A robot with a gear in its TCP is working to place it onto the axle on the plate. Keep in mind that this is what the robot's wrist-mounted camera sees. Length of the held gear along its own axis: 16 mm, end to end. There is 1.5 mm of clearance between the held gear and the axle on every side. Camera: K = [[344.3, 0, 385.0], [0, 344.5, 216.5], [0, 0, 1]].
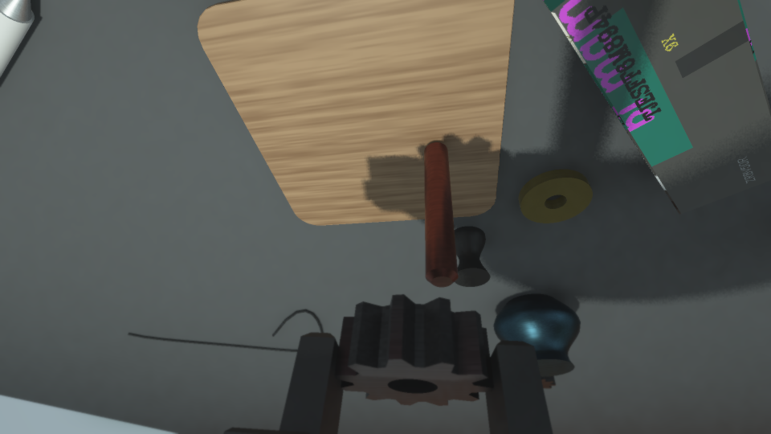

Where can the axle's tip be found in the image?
(441, 282)
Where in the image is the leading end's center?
(413, 328)
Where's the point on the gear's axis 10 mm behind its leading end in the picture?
(412, 364)
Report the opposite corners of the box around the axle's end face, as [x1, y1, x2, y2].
[431, 276, 452, 287]
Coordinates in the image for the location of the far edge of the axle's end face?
(441, 287)
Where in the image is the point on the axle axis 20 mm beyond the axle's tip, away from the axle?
(444, 347)
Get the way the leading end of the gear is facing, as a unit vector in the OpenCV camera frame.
[0.07, -0.76, 0.65]
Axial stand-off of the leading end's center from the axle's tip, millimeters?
13.8 mm
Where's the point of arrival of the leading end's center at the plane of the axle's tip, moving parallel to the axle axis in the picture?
(413, 286)
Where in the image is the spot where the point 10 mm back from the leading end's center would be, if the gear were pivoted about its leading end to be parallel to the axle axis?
(412, 364)
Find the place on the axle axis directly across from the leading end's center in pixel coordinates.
(443, 325)
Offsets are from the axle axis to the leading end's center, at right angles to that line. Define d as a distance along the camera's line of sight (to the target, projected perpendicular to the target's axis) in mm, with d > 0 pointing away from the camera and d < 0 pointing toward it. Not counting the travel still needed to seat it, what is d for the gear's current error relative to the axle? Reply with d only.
2.8
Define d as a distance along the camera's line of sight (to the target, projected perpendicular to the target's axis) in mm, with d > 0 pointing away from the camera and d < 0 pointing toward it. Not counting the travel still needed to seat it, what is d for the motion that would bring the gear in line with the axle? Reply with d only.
-2.8
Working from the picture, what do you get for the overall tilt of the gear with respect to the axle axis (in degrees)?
0.0 degrees
